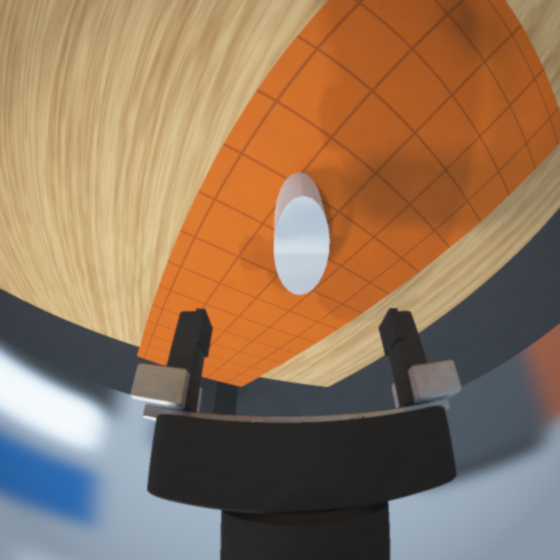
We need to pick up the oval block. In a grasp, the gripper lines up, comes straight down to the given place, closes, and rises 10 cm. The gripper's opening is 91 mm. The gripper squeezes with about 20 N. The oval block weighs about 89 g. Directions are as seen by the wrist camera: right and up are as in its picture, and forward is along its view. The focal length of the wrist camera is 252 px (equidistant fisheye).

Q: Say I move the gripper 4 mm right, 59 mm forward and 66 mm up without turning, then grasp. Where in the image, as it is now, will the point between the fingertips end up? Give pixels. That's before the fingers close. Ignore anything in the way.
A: (297, 219)

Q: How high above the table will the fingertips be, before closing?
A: 10 mm

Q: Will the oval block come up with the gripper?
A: Yes.

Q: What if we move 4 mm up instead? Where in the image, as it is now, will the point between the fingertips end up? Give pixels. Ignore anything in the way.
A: (298, 312)

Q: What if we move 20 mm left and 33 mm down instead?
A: (258, 381)

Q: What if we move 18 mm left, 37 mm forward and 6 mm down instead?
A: (266, 320)

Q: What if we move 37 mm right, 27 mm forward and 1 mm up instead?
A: (353, 309)
